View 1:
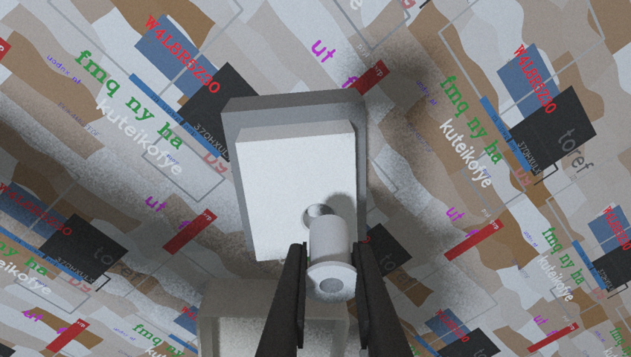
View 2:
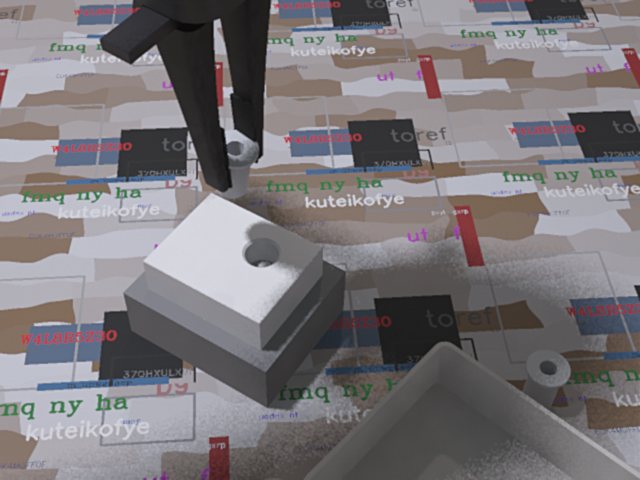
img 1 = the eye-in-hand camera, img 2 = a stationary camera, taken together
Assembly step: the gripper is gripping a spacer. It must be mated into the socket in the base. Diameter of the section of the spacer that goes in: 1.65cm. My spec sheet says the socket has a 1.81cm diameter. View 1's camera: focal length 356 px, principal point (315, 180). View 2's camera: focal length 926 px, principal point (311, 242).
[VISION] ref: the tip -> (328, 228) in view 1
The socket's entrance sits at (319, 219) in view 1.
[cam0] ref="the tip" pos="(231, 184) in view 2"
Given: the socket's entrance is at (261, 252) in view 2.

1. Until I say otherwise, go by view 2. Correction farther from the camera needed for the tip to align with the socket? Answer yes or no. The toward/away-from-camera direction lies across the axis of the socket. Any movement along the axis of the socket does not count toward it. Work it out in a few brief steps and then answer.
View 2: tip at (231, 184), socket at (261, 252)
View 1: tip at (328, 228), socket at (319, 219)
Let g be the gap along the axis, d the offset away from view 2's camera, and s the offset to the right in view 2
s ≈ -13.3 mm
In view 2 it looks 34.4 mm out along the axis: 0.65 g + 0.76 d + 0.02 s = 34.4
In view 1 it looks 4.4 mm out along the axis: 0.54 g - 0.49 d + 0.69 s = 4.4
Solving: g = 37.5 mm, d = 13.6 mm
=> no

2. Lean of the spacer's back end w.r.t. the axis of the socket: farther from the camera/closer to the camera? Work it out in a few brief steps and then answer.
If it were straight, the spacer would be seen about 45° from end-on
It's seen about 36° from end-on
Its back end leans 45 - 36 = 9° closer to the camera, so its tip points farther from the camera
=> closer

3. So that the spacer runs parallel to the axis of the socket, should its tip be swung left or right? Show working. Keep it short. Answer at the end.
Tip at (231, 184)
20 mm back along its center line: (234, 160)
If it were straight, that would be at (229, 155)
The difference has a component of 4.3 px right
At about 2.08 px/mm, that's 4.3 / 2.08 = 2.1 mm
Its back end leans asin(2.1 / 20) = 6° that way, so its tip points left
=> right
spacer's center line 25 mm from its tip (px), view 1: (330, 275)
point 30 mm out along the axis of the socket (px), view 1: (323, 253)
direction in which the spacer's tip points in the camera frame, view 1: [-0.01, -0.60, 0.80]
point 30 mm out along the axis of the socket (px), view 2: (260, 213)
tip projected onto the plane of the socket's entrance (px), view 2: (235, 234)
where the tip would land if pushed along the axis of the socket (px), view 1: (322, 188)
